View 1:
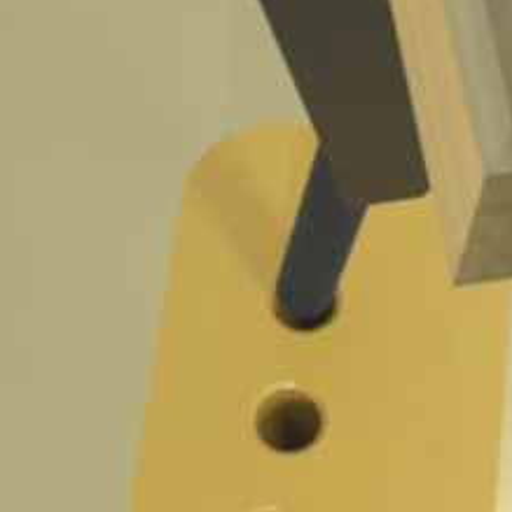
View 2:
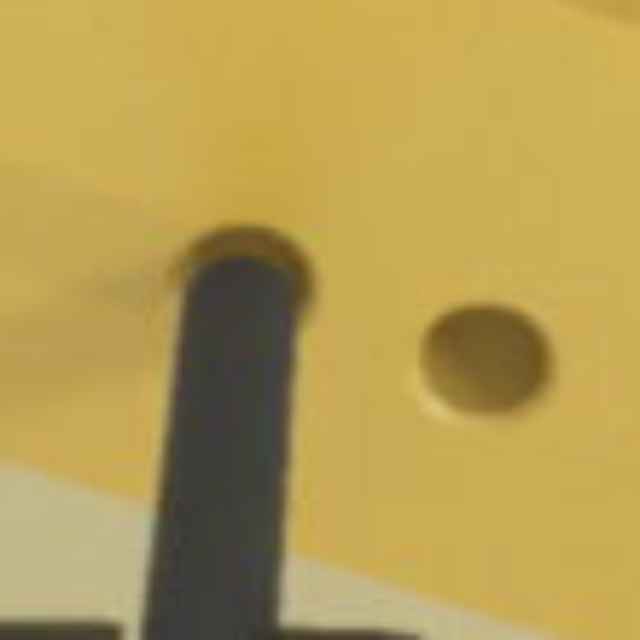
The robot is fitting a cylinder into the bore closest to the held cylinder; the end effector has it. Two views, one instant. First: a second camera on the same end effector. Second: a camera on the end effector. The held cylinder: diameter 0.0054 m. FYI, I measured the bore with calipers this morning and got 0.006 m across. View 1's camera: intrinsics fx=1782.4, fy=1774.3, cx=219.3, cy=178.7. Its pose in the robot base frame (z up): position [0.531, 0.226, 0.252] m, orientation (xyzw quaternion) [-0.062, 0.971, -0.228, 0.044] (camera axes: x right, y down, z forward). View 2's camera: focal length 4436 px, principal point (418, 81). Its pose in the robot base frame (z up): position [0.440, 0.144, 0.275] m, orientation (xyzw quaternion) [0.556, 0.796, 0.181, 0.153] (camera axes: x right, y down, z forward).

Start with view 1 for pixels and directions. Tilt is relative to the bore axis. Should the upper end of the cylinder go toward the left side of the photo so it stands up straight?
Yes
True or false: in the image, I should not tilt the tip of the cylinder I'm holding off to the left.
True
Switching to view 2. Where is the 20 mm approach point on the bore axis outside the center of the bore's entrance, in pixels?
(205, 529)
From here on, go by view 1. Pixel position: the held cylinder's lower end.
(303, 291)
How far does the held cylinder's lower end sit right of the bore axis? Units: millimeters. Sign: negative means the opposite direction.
0.0
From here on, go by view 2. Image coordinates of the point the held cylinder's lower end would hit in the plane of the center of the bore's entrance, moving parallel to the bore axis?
(243, 287)
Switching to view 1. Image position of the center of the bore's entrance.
(303, 298)
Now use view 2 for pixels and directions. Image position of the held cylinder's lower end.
(240, 306)
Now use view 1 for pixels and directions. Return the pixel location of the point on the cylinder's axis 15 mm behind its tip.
(327, 224)
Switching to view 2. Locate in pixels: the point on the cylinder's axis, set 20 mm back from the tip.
(222, 493)
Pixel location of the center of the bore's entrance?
(243, 288)
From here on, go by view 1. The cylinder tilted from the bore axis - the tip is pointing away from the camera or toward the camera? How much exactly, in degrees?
1 degree away
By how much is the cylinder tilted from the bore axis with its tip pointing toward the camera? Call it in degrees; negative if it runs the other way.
-1
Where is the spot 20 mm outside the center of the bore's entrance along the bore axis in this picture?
(300, 204)
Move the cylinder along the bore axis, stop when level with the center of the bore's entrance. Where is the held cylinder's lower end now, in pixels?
(304, 298)
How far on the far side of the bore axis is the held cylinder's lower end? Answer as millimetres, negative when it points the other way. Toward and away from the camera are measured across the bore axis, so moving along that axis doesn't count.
0.0
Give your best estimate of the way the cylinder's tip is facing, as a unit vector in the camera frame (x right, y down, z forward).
[-0.09, 0.43, 0.90]
